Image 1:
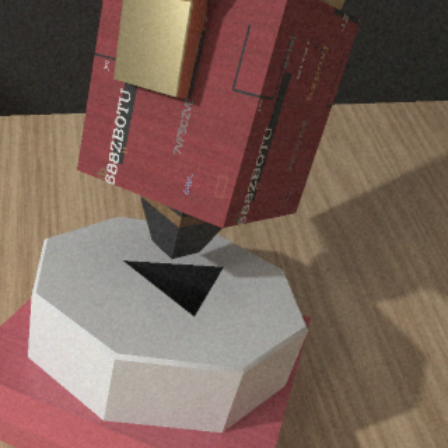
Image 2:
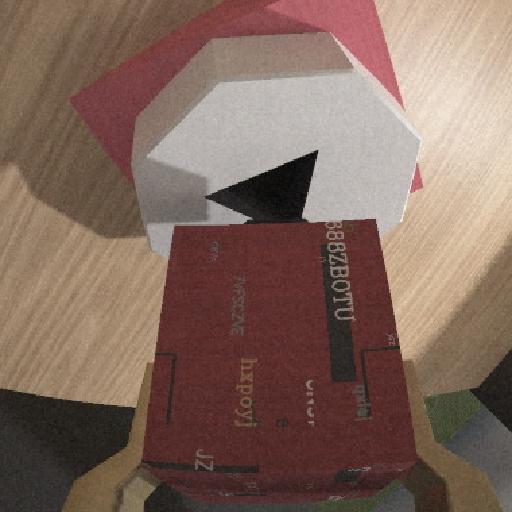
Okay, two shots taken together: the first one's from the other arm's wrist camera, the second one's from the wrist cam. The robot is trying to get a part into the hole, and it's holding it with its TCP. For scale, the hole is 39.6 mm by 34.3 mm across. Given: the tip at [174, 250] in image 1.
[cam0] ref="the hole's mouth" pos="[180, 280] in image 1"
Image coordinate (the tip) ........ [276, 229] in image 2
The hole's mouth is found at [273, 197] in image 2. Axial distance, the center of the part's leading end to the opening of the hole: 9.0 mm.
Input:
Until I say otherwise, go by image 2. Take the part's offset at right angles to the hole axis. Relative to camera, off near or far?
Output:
Far
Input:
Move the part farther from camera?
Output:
No
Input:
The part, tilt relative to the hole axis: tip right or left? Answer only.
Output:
right
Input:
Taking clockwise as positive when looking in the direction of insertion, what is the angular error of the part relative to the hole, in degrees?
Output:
19°
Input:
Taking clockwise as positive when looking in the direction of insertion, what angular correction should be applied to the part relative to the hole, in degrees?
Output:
-19°
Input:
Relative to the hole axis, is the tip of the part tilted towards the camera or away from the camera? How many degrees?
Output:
towards, 3°
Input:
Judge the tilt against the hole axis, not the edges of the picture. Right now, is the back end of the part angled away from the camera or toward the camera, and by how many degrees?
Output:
Away from the camera, 3 degrees
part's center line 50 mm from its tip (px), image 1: [210, 102]
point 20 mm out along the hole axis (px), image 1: [192, 230]
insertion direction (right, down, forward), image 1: [-0.15, 0.78, 0.61]
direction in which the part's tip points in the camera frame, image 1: [-0.20, 0.87, 0.46]
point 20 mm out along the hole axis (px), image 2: [284, 242]
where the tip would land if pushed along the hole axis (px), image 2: [271, 209]
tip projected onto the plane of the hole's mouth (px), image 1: [169, 272]
